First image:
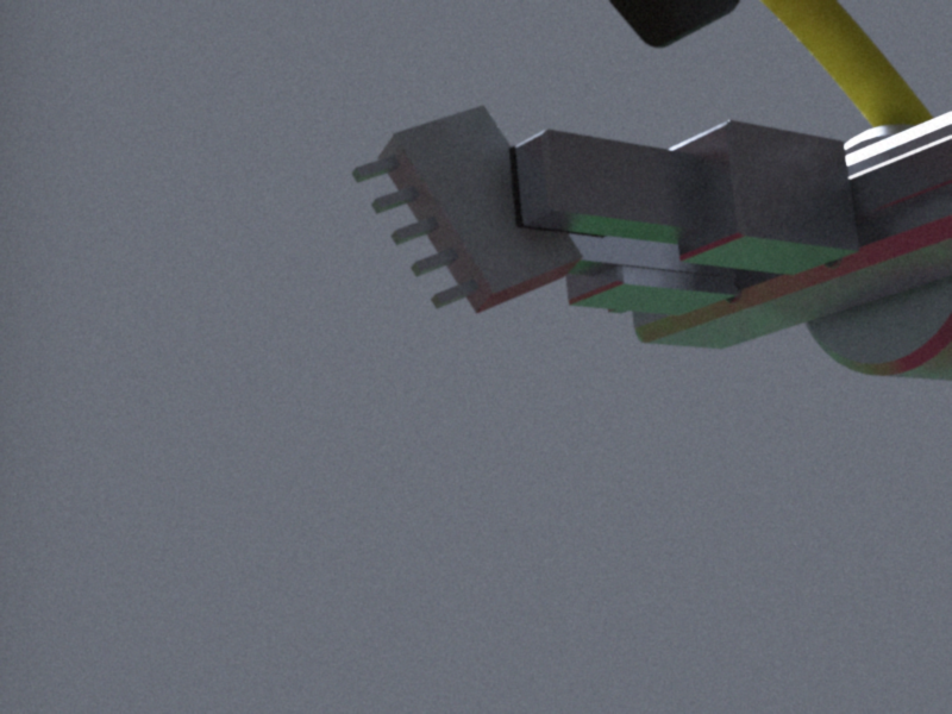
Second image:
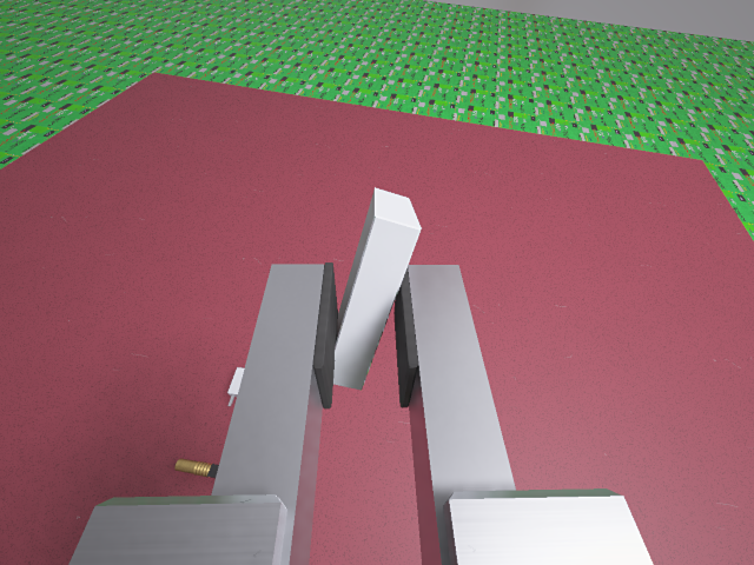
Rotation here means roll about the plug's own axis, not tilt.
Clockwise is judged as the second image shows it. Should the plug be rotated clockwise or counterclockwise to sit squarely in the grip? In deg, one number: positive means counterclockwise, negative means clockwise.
16
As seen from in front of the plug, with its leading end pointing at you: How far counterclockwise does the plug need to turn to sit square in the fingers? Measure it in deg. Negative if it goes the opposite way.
-16
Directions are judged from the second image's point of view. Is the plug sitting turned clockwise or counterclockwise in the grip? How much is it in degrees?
Clockwise, 16 degrees
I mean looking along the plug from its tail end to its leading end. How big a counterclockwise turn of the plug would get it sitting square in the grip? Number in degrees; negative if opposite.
16
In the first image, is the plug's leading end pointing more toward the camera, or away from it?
Toward
